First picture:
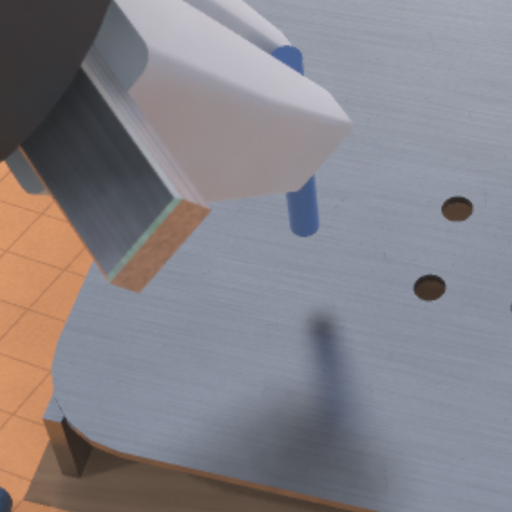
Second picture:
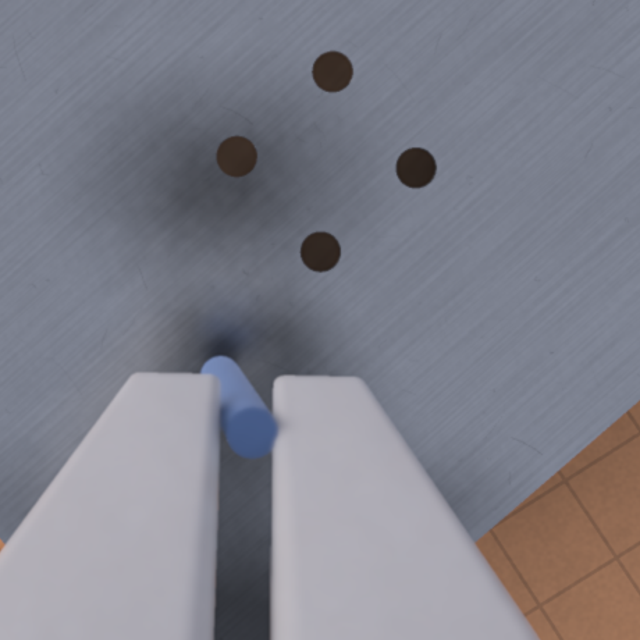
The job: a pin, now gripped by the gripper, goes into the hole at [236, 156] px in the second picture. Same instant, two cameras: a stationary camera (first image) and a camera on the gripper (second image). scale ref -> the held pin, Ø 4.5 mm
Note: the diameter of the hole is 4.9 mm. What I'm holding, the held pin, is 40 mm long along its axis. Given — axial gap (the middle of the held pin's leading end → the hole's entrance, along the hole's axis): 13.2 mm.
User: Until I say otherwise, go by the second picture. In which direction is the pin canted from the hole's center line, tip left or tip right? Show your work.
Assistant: Tip at (220, 376)
30 mm back along its center line: (242, 415)
If it were straight, that would be at (220, 415)
The difference has a component of 22.2 px right
At about 10.72 px/mm, that's 22.2 / 10.72 = 2.1 mm
Its rear end leans asin(2.1 / 30) = 4° that way, so its tip points left
Final answer: Left
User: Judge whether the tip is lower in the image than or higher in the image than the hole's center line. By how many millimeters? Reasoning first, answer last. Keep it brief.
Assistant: Tip at (220, 376), hole at (236, 156)
Gap along the axis ≈ 13.2 mm
Pushed straight in, it lands at (220, 362)
Its miss has a component of 206.2 px down in the image
Scale that way ≈ 8.33 px/mm
Offset = 206.2 / 8.33 = 24.8 mm
Final answer: Lower, 24.8 mm
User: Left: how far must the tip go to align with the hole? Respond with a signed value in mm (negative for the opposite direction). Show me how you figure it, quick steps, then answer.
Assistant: Tip at (220, 376), hole at (236, 156)
Gap along the axis ≈ 13.2 mm
Pushed straight in, it lands at (220, 362)
Its miss has a component of 16.4 px left
Scale that way ≈ 8.34 px/mm
Offset = 16.4 / 8.34 = 2.0 mm
Final answer: -2.0
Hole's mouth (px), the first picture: (457, 209)
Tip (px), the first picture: (304, 224)
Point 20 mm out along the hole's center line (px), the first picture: (450, 127)
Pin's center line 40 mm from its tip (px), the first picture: (286, 60)
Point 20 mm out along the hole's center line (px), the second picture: (238, 153)
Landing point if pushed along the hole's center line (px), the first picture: (313, 275)
